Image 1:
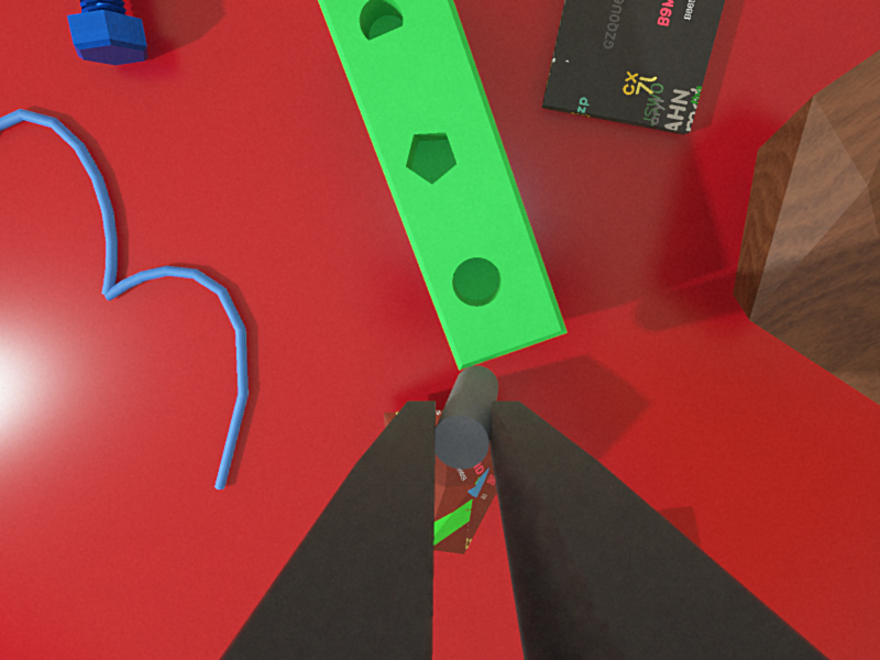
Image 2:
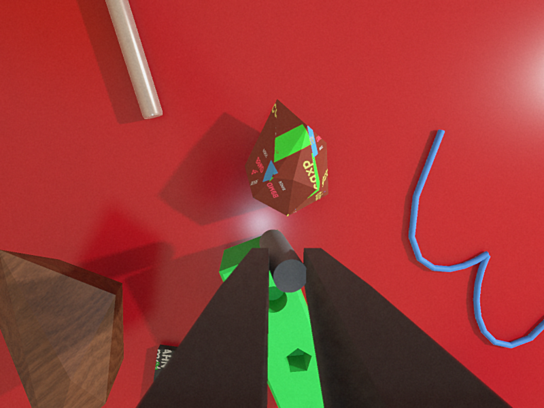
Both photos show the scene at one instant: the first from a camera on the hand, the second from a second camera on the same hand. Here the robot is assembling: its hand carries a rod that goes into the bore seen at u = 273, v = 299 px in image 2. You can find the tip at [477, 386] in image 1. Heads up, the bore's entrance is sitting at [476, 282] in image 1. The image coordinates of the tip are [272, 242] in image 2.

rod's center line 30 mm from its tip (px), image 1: [465, 426]
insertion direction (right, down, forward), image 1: [0.06, -0.19, 0.98]
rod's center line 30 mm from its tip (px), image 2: [285, 266]
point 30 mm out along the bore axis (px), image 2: [278, 336]
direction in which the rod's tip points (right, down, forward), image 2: [-0.15, -0.18, 0.97]
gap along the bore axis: 1.8 mm
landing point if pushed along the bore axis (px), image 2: [272, 241]
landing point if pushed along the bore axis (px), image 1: [477, 384]

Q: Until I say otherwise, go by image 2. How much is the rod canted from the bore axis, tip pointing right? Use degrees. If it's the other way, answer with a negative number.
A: -5

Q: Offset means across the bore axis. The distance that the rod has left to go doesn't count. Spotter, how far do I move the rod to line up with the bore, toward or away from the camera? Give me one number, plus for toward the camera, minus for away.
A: -28.0 mm

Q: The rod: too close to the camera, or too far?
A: Too close
